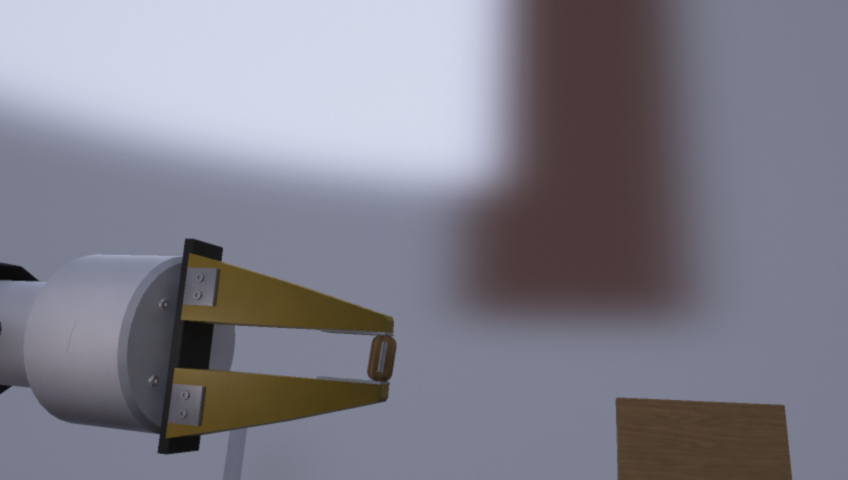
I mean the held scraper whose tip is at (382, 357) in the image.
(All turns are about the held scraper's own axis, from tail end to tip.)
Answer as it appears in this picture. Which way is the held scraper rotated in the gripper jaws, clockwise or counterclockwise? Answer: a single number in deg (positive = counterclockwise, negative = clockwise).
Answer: -5
